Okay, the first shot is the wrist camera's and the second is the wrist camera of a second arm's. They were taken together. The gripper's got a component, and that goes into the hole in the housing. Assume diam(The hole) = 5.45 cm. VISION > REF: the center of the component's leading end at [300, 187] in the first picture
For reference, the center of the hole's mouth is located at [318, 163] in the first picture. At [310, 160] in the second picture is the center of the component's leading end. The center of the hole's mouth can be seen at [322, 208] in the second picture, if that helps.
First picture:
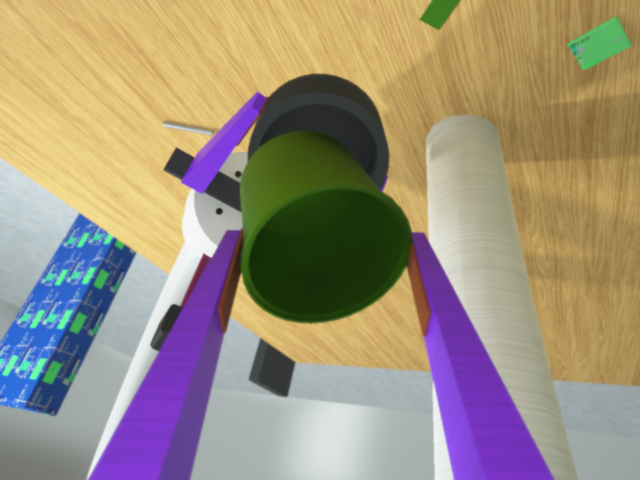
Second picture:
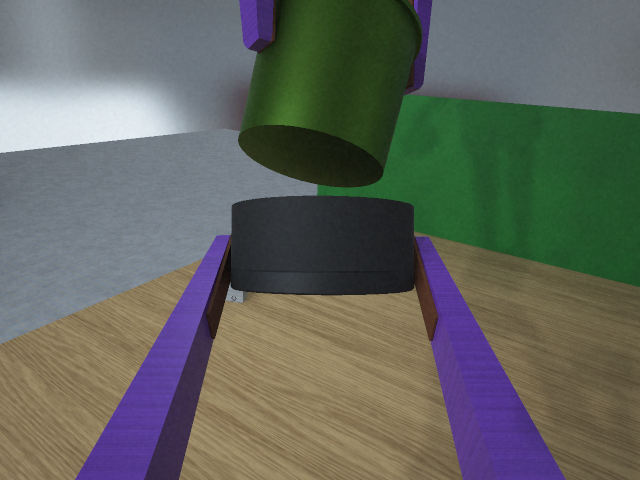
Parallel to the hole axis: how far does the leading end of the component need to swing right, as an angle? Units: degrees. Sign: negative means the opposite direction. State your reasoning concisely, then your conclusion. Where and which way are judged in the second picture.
Leading end at [310, 160]
50 mm back along its center line: [341, 33]
If it were straight, that would be at [311, 18]
The difference has a component of 30.0 px right
At about 2.81 px/mm, that's 30.0 / 2.81 = 10.7 mm
Its tail end leans asin(10.7 / 50) = 12° that way, so its leading end points left
Answer: 12

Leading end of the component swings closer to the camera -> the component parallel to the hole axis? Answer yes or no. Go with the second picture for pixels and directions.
no

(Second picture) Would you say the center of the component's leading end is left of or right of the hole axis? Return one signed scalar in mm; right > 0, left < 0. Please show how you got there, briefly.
Leading end at [310, 160], hole at [322, 208]
Gap along the axis ≈ 15.8 mm
Pushed straight in, it lands at [310, 206]
Its miss has a component of 12.7 px left
Scale that way ≈ 2.86 px/mm
Offset = 12.7 / 2.86 = 4.4 mm
Answer: -4.4

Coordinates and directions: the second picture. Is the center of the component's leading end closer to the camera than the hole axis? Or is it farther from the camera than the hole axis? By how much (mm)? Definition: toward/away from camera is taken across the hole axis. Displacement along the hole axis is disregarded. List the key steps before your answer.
The second picture: leading end at [310, 160], hole at [322, 208]
The first picture: leading end at [300, 187], hole at [318, 163]
Let g be the gap along the axis, d the offset away from the second picture's camera, and s the offset to the right in the second picture
s ≈ -4.4 mm
In the second picture it looks 16.5 mm out along the axis: 0.99 g - 0.12 d = 16.5
In the first picture it looks 10.2 mm out along the axis: 0.45 g - 0.77 d + 0.45 s = 10.2
Solving: g = 15.9 mm, d = -6.5 mm
Answer: closer, 6.5 mm
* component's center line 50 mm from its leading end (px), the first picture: [329, 260]
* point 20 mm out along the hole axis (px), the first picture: [317, 185]
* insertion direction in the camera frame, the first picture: [0.02, -0.60, 0.80]
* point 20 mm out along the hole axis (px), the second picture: [323, 153]
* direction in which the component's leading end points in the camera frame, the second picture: [-0.22, 0.96, -0.17]
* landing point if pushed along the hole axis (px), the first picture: [302, 170]

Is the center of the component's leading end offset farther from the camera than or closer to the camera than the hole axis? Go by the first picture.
farther

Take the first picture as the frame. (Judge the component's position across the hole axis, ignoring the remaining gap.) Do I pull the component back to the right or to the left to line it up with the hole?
right

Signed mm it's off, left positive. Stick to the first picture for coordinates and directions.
7.1 mm
